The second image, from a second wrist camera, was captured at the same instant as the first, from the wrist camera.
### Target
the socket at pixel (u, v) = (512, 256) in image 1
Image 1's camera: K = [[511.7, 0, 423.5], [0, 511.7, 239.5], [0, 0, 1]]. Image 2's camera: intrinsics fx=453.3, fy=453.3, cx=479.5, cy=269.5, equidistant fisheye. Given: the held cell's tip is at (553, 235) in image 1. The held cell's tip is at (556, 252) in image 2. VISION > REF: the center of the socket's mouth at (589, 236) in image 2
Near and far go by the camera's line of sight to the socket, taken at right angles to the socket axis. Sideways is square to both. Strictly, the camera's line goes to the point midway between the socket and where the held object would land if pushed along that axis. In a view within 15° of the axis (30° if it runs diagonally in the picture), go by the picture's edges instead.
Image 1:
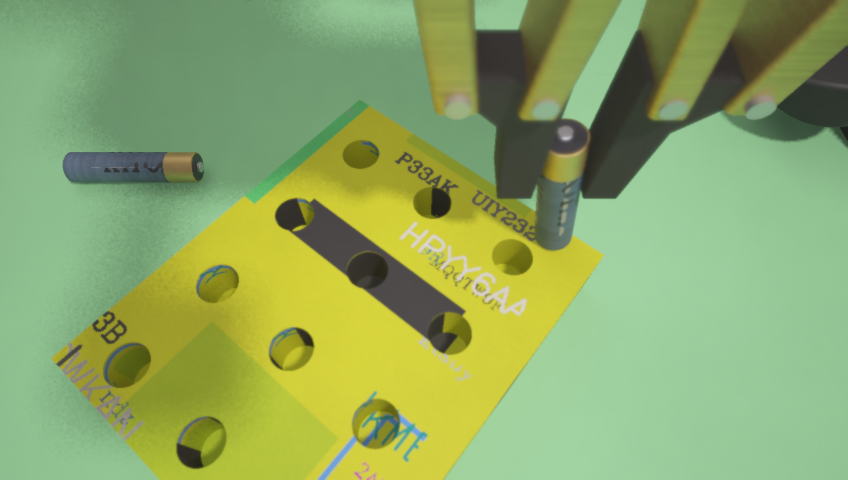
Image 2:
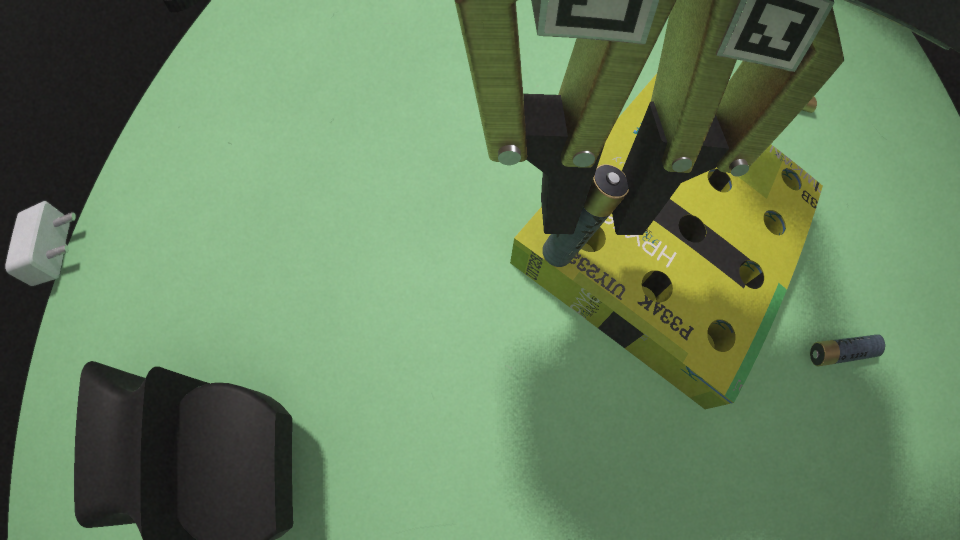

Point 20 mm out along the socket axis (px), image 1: (525, 219)
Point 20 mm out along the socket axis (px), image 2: (603, 207)
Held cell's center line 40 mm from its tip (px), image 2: (605, 188)
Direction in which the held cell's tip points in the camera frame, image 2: [-0.17, 0.38, 0.91]
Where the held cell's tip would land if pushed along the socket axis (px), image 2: (556, 254)
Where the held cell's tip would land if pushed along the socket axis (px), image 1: (552, 236)

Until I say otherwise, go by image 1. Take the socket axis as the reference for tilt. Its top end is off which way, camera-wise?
Toward the camera.

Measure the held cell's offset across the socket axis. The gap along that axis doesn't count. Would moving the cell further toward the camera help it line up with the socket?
Yes

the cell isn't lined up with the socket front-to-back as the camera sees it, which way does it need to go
forward, toward the camera

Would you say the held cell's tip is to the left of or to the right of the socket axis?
Right

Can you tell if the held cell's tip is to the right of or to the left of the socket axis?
Right

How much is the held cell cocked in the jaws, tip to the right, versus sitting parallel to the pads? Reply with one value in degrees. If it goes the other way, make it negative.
10

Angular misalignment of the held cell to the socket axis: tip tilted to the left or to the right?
Right

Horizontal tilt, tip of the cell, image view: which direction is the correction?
Left

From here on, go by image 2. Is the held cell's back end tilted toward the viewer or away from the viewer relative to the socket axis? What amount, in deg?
Away, 5°
